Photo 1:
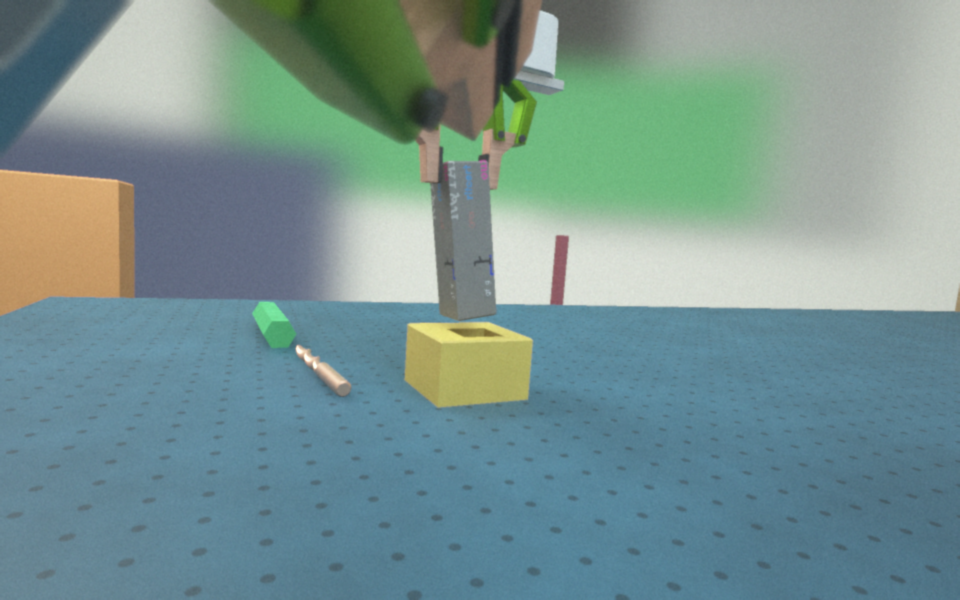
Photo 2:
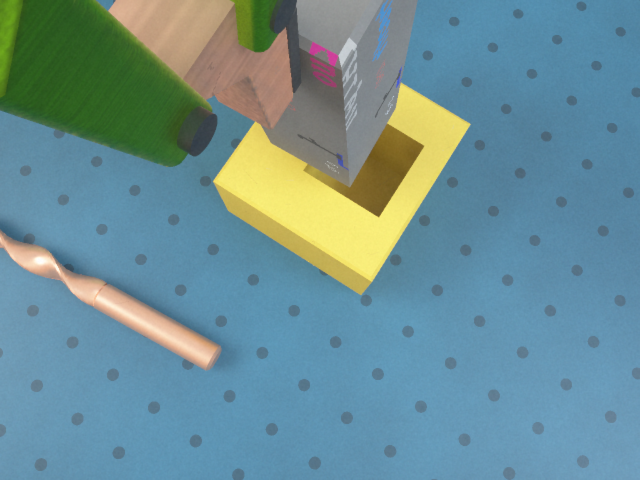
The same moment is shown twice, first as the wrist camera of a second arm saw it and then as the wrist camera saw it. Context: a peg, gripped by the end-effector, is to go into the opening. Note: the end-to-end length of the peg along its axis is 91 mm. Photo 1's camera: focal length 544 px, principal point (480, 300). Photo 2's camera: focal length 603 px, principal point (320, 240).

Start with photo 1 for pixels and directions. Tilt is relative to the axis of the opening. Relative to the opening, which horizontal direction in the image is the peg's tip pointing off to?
Right
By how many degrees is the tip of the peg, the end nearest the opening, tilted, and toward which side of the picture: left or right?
7° to the right
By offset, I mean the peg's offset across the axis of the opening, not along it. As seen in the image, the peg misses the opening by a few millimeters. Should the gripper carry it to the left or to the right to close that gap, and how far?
To the right, 5.0 mm
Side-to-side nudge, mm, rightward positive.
5.0 mm
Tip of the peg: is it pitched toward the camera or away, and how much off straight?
Away, 3°
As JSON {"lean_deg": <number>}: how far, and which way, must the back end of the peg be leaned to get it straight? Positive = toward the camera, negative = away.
{"lean_deg": -3}
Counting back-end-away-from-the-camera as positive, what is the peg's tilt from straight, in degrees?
-3 degrees
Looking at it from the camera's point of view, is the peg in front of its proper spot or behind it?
behind
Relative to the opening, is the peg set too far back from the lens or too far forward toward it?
Too far back from the lens, 10.3 mm.
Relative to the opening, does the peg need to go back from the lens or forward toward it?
Forward toward the lens, 10.3 mm.
